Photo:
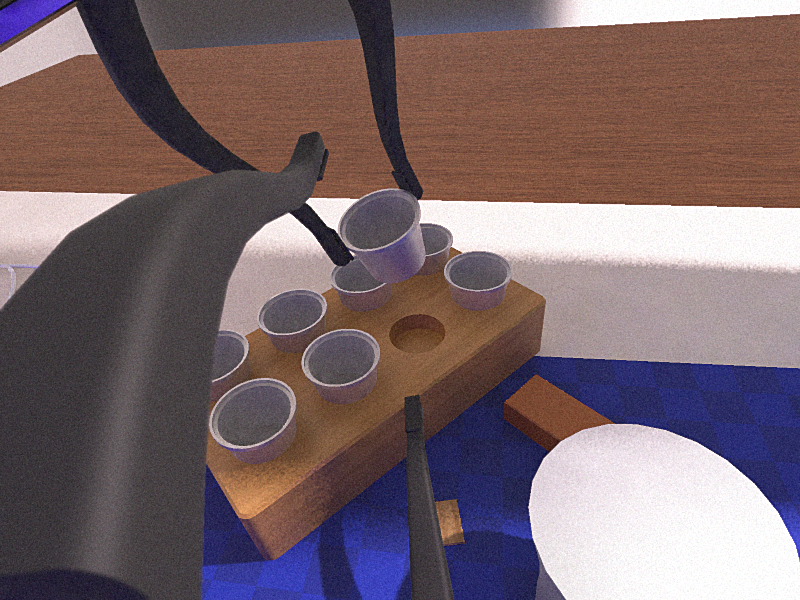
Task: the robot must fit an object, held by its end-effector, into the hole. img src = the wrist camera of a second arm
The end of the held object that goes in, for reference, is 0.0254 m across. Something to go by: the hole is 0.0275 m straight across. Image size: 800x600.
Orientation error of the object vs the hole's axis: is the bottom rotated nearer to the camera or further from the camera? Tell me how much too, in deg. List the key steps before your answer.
Bottom at (397, 260)
20 mm back along its center line: (382, 227)
If it were straight, that would be at (392, 219)
The difference has a component of 4.8 px nearer to the camera
At about 1.29 px/mm, that's 4.8 / 1.29 = 3.7 mm
Its top leans asin(3.7 / 20) = 11° that way, so its bottom points further from the camera
=> 11° further

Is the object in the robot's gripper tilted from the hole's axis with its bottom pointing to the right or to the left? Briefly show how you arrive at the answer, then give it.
Bottom at (397, 260)
20 mm back along its center line: (382, 227)
If it were straight, that would be at (392, 219)
The difference has a component of 11.0 px to the left
At about 2.49 px/mm, that's 11.0 / 2.49 = 4.4 mm
Its top leans asin(4.4 / 20) = 13° that way, so its bottom points to the right
=> Right

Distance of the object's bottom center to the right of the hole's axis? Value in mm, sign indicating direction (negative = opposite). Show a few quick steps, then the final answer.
Bottom at (397, 260), hole at (417, 332)
Gap along the axis ≈ 45.0 mm
Pushed straight in, it lands at (406, 335)
Its miss has a component of 11.1 px to the left
Scale that way ≈ 2.05 px/mm
Offset = 11.1 / 2.05 = 5.4 mm
=> -5.4

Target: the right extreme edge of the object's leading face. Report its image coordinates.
(425, 252)

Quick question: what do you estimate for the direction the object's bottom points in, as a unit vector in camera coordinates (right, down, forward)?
[0.31, 0.59, 0.75]
